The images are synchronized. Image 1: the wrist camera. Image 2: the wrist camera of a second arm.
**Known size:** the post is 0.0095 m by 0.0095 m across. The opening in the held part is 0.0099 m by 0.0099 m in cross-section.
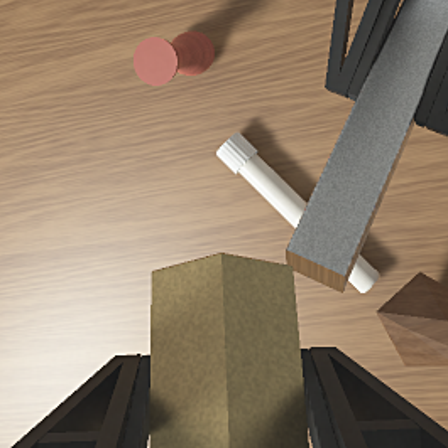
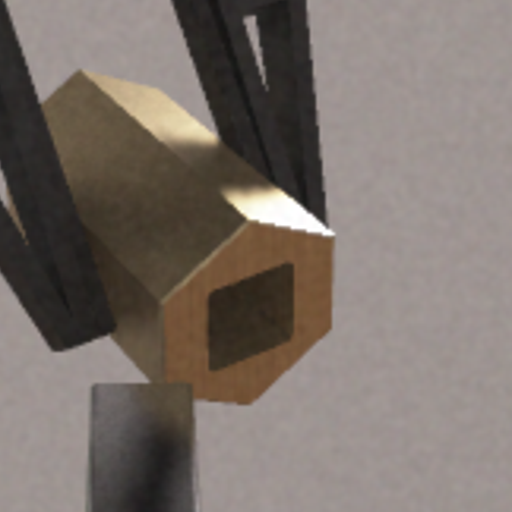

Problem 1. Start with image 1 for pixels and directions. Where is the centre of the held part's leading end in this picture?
(222, 282)
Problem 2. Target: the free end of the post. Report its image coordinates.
(314, 271)
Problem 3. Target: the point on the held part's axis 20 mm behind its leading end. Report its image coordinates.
(228, 430)
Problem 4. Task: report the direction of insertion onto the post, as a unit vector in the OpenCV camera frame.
[0.45, -0.79, 0.42]
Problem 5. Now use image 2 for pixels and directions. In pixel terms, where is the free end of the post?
(142, 425)
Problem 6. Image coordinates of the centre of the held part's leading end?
(251, 317)
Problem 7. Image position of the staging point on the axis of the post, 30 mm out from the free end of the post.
(139, 264)
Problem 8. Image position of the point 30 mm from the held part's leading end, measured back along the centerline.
(103, 174)
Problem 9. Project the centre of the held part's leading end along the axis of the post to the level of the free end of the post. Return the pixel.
(258, 367)
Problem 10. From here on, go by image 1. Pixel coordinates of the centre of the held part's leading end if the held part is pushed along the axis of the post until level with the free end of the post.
(248, 229)
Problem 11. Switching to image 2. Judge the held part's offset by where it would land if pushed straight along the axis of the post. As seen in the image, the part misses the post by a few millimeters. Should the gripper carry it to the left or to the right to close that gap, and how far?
To the left, 11 mm
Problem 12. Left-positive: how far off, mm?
-11 mm
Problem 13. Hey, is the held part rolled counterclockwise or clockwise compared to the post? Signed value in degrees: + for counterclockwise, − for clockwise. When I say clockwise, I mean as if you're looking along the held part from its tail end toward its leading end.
-3
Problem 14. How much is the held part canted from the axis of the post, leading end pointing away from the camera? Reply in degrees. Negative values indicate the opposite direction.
+8
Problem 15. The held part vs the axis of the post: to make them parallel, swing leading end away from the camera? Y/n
No
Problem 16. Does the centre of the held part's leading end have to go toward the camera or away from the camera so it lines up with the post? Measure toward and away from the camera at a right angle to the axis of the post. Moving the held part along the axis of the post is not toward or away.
Away
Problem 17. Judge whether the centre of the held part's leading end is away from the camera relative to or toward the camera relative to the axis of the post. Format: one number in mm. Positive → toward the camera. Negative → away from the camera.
+6
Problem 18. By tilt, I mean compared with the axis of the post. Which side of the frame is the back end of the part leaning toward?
Left
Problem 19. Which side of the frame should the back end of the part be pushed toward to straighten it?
Right
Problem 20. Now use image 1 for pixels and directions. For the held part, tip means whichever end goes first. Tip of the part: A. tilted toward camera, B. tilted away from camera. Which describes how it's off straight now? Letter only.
B
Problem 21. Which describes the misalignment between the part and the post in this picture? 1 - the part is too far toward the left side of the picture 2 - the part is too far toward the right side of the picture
1
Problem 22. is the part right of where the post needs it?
no
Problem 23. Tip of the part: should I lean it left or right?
Right.
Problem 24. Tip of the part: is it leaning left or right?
Left.
